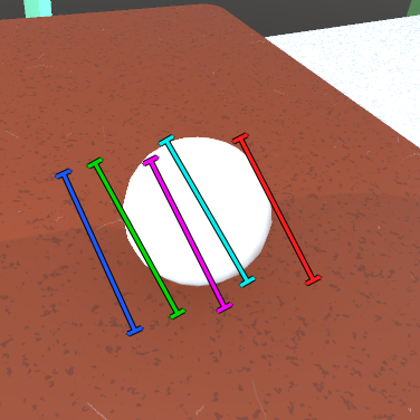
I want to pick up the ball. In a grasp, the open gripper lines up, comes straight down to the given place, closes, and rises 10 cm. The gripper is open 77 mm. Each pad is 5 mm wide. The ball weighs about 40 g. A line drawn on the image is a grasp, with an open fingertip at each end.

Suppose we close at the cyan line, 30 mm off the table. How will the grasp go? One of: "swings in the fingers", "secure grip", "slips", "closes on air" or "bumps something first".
secure grip
